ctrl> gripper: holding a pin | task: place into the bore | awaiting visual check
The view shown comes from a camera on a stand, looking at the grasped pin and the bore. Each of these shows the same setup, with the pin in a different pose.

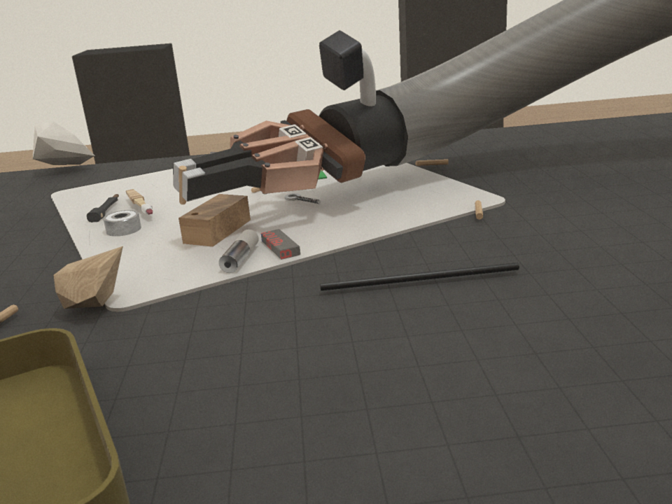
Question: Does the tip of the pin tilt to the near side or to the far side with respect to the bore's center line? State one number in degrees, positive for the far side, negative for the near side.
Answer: +19

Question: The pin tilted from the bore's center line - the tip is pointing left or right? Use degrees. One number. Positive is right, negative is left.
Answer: -8

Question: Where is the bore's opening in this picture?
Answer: [194, 213]

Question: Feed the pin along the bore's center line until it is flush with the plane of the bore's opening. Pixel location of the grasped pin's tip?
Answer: [185, 217]

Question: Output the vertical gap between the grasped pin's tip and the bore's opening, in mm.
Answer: 10.9 mm

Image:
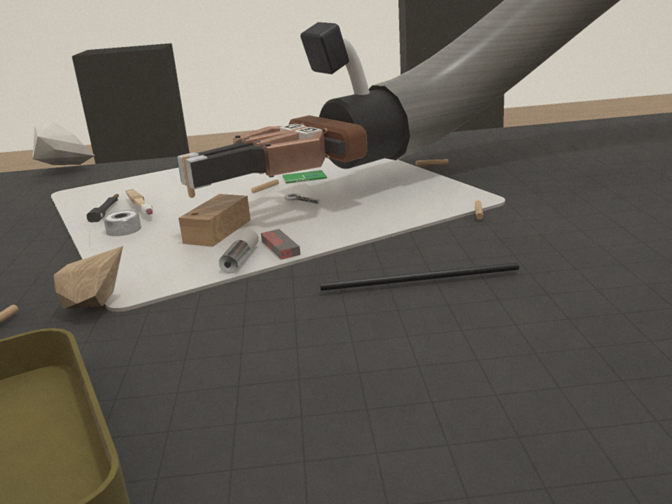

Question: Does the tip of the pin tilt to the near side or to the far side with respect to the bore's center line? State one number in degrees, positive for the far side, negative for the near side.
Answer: 0

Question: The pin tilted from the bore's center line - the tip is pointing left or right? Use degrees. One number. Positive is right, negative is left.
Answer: 0

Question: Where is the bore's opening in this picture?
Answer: [194, 213]

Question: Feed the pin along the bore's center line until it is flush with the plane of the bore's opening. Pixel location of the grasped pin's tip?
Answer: [194, 213]

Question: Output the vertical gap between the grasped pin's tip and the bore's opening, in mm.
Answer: 13.6 mm

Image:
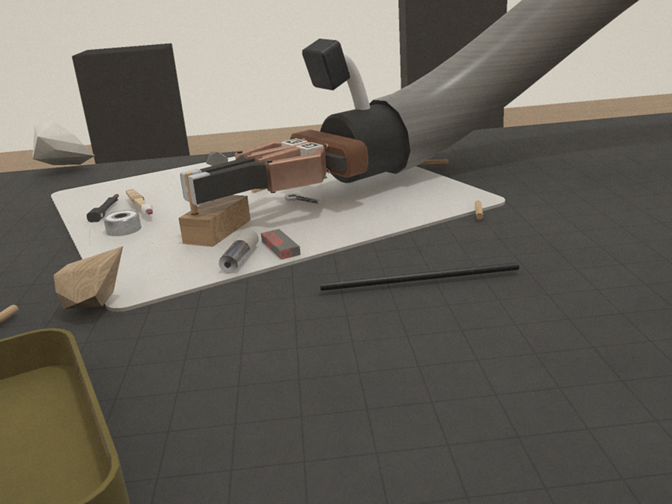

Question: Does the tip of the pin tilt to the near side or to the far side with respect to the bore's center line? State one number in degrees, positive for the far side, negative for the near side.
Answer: 0

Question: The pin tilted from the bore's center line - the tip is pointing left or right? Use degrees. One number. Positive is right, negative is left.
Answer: 0

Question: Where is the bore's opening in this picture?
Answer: [194, 213]

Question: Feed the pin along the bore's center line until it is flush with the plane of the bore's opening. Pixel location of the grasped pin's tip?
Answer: [194, 213]

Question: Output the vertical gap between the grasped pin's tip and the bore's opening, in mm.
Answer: 0.2 mm

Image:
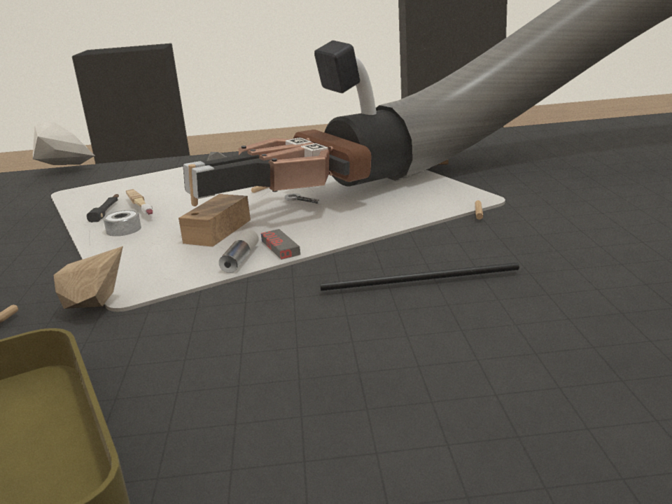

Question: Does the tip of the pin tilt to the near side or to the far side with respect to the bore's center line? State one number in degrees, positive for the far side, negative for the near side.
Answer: +2

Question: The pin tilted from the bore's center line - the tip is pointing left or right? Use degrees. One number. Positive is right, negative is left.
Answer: -5

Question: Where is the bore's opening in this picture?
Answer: [194, 213]

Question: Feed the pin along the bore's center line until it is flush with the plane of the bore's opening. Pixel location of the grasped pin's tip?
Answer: [196, 214]

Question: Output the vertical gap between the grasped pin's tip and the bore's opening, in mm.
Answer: 6.6 mm

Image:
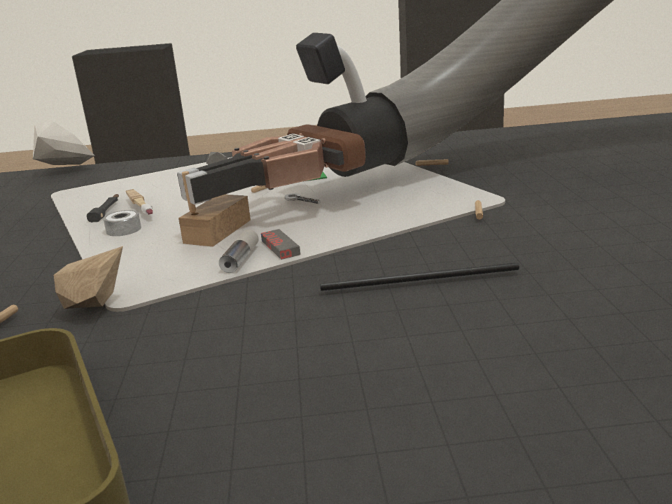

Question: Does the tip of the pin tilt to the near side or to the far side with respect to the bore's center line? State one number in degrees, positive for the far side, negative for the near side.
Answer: 0

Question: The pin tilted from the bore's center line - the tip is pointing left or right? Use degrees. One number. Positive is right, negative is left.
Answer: +2

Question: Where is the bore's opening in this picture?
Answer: [194, 213]

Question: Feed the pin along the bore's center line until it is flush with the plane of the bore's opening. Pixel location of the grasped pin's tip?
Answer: [193, 213]

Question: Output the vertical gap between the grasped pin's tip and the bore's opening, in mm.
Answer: 0.8 mm

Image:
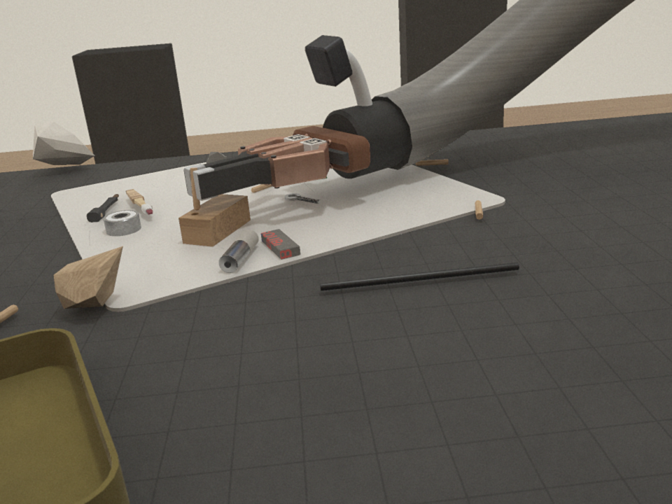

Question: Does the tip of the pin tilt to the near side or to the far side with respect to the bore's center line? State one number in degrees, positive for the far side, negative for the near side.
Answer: -9

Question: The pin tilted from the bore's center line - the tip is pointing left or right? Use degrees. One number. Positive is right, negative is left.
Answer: -4

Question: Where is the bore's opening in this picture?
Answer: [194, 213]

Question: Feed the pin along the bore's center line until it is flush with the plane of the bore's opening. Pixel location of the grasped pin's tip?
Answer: [197, 212]

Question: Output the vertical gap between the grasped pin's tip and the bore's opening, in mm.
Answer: 2.2 mm

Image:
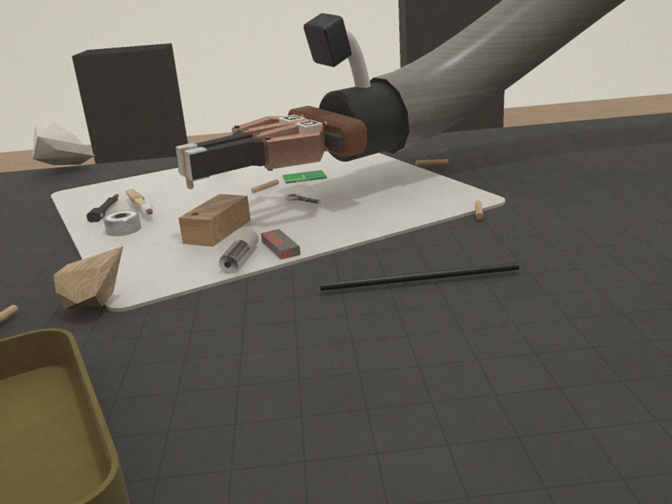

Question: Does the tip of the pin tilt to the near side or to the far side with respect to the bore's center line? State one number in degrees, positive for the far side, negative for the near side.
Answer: 0

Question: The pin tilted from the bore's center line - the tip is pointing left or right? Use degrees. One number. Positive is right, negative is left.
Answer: 0

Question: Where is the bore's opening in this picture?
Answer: [194, 213]

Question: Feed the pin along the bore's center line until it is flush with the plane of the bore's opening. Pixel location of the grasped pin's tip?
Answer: [194, 213]

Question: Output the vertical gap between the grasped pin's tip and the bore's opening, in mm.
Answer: 20.6 mm

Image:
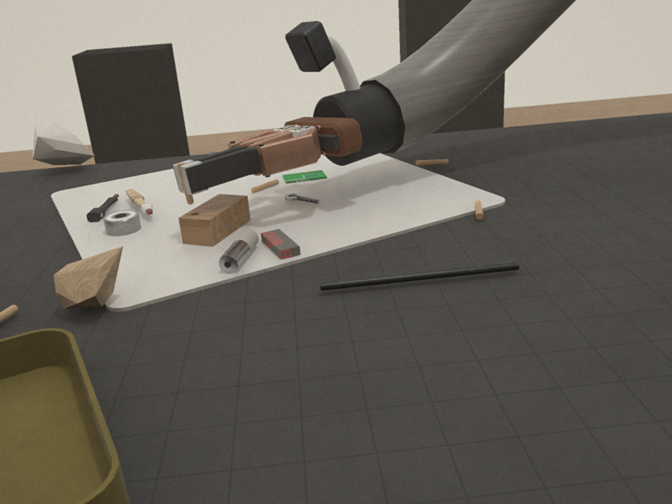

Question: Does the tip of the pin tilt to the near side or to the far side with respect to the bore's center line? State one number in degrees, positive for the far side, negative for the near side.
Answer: -4

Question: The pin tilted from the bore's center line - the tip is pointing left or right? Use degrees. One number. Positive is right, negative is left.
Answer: +5

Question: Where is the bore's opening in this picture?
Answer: [194, 213]

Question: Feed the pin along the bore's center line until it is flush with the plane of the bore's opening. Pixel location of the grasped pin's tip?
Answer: [192, 213]

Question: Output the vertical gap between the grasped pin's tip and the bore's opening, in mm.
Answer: 7.9 mm
